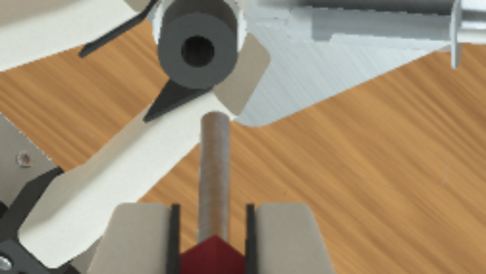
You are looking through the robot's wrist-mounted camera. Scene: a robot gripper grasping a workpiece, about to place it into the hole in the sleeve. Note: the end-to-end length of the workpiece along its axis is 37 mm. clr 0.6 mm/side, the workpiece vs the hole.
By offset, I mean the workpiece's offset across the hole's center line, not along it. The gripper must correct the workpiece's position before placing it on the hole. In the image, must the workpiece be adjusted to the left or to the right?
To the left

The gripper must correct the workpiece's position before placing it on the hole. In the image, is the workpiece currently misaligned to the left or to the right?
To the right

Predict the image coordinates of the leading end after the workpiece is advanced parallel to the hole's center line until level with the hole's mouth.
(218, 50)

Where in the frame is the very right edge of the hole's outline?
(214, 52)

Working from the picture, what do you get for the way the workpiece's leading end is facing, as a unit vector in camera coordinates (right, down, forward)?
[-0.01, -0.72, 0.69]

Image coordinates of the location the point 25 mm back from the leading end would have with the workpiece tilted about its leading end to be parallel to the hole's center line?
(212, 199)

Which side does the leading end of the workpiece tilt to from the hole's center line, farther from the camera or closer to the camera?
closer

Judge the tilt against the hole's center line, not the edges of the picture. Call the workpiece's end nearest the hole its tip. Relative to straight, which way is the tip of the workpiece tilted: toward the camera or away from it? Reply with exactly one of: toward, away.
toward

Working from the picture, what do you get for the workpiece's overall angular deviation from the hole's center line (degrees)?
18.7 degrees
